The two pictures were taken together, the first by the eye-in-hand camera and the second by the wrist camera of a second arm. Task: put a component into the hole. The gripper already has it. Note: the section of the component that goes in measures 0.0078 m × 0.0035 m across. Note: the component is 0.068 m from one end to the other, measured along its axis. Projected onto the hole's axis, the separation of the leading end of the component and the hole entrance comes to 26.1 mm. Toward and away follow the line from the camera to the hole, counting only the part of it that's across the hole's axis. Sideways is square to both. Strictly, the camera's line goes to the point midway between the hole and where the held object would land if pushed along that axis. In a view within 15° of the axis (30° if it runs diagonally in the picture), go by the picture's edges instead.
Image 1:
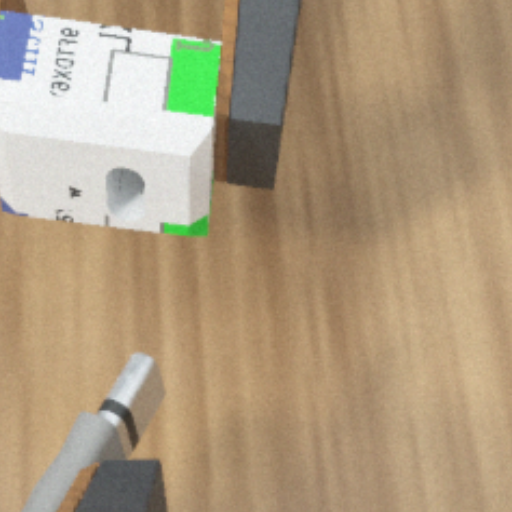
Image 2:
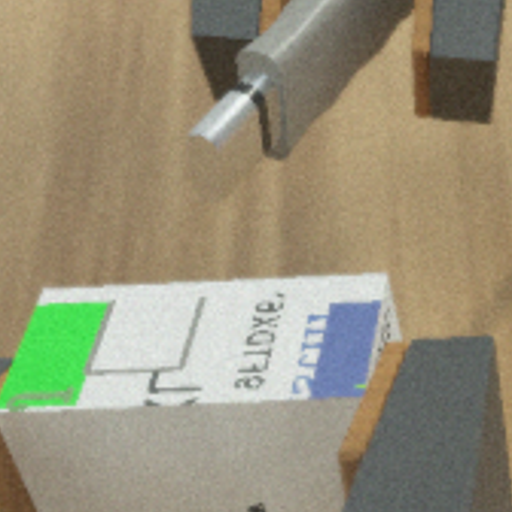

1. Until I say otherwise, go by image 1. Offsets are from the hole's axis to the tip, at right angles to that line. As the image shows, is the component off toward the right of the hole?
Yes
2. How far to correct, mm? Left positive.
5 mm
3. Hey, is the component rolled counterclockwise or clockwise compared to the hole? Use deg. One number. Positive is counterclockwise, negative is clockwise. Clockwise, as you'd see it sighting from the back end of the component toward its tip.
9
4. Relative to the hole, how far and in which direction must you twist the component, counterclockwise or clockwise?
Twist it 9° clockwise.
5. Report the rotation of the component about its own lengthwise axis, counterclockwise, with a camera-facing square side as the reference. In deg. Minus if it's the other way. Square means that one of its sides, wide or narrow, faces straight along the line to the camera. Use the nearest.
26
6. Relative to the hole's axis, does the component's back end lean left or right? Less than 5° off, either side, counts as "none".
left
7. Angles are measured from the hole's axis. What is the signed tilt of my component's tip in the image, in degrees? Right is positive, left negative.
20°
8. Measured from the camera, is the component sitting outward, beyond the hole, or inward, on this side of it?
Inward
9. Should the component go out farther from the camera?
Yes
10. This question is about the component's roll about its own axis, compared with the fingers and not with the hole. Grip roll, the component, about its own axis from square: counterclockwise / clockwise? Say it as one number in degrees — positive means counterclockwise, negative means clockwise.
-3
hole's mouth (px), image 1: [125, 194]
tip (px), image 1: [148, 375]
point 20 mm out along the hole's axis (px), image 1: [106, 331]
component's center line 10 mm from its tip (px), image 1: [108, 444]
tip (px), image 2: [205, 169]
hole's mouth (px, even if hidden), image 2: [214, 365]
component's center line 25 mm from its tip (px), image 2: [335, 28]
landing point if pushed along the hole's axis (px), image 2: [142, 357]
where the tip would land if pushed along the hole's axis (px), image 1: [171, 193]
